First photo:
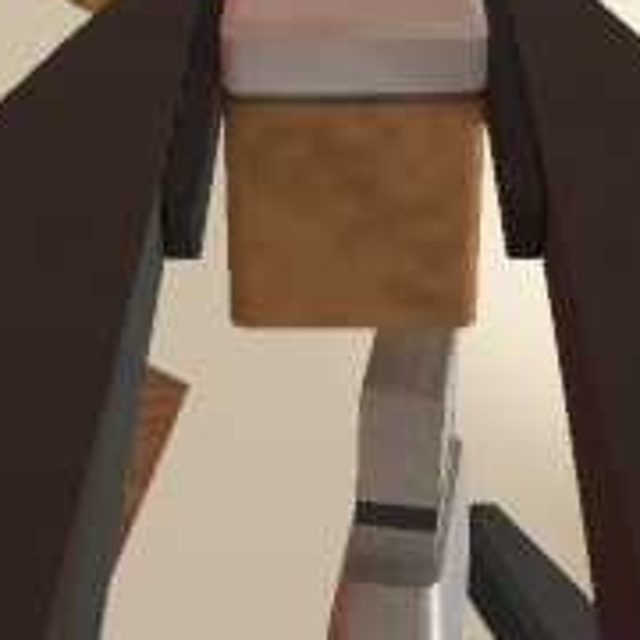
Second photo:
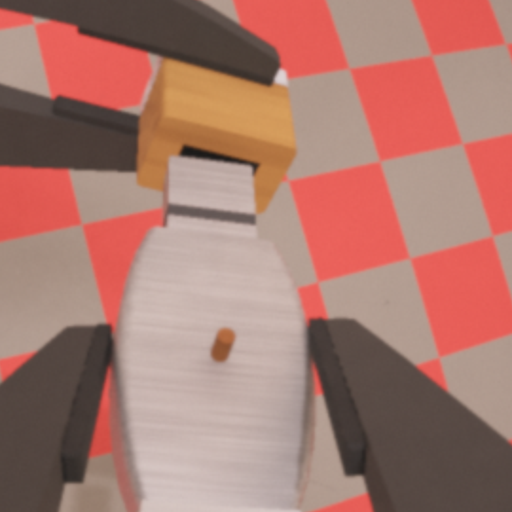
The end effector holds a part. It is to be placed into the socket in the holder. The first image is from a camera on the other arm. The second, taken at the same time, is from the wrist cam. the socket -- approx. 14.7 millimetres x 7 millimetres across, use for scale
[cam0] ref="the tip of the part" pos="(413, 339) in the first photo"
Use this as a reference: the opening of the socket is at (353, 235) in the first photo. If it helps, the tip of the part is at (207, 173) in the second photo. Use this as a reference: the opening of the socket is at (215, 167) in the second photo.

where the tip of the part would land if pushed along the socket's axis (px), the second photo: (206, 144)
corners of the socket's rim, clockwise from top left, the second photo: (183, 143), (260, 163), (246, 189), (171, 171)

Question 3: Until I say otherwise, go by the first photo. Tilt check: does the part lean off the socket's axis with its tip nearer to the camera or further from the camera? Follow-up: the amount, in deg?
0°
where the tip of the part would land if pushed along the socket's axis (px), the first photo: (415, 259)
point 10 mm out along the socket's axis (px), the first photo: (353, 339)

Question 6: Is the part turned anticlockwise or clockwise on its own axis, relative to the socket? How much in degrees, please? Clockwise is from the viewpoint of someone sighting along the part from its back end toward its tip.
8° anticlockwise

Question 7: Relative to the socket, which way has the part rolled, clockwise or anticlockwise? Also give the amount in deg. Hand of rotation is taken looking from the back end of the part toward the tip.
8° anticlockwise
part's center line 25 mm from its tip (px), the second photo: (209, 289)
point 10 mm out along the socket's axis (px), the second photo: (217, 207)
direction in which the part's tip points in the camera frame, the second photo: [0.01, -0.72, 0.69]

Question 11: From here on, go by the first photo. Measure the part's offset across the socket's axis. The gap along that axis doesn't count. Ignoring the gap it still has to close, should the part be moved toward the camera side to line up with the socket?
No

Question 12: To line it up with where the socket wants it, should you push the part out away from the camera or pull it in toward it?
Push out

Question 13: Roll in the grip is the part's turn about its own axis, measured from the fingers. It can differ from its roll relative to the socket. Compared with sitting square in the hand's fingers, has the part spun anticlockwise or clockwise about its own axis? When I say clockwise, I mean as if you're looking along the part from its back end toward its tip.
clockwise
